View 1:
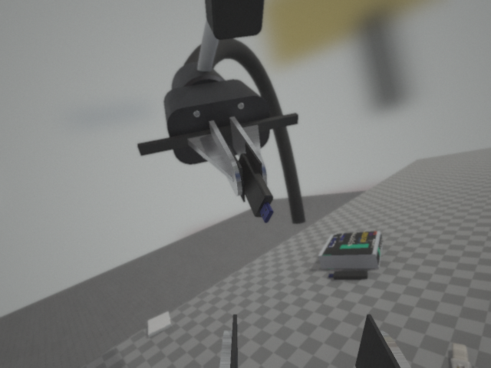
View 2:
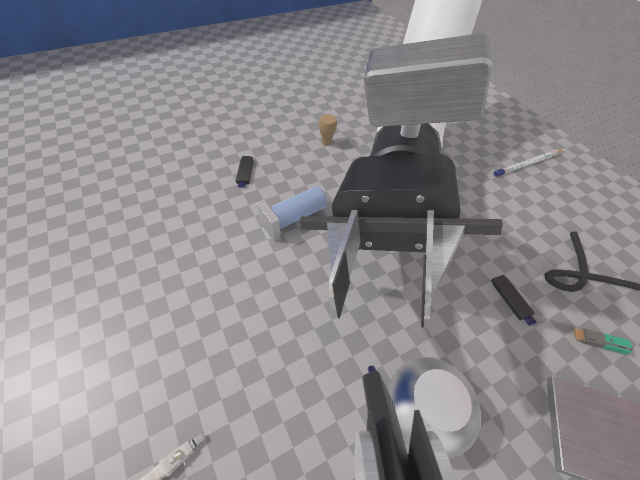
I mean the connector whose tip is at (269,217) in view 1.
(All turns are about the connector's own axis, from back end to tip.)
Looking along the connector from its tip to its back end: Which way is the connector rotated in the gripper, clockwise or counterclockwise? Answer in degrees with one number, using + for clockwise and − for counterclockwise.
+24
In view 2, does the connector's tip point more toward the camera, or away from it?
away
